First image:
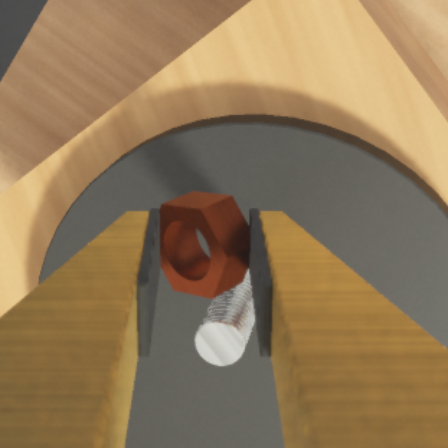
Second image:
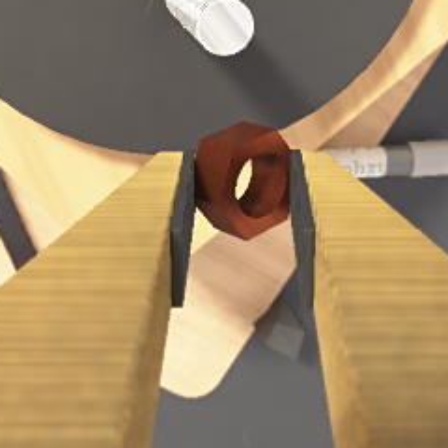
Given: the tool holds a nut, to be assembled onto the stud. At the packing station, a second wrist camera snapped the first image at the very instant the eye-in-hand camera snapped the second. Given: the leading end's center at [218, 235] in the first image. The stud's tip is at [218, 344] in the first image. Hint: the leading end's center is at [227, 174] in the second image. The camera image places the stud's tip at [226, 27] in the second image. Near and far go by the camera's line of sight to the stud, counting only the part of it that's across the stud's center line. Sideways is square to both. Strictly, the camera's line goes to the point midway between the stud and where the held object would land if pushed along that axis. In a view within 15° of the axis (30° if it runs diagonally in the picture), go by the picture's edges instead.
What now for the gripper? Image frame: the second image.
Tilt the nut's rear end 29 degrees to the left and 2 degrees toward the bottom of the picture, pivoting on its leading end. Shift the nut 0.0008 m to the right and 0.0240 m toward the top of the picture. Then push it straight on.
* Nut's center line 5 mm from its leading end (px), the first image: [200, 244]
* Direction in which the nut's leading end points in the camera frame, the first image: [0.66, -0.24, 0.71]
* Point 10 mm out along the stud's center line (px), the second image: [239, 38]
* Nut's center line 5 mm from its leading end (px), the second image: [247, 180]
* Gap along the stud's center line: 0.0044 m
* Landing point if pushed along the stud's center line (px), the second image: [222, 165]
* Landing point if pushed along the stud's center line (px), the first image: [223, 227]
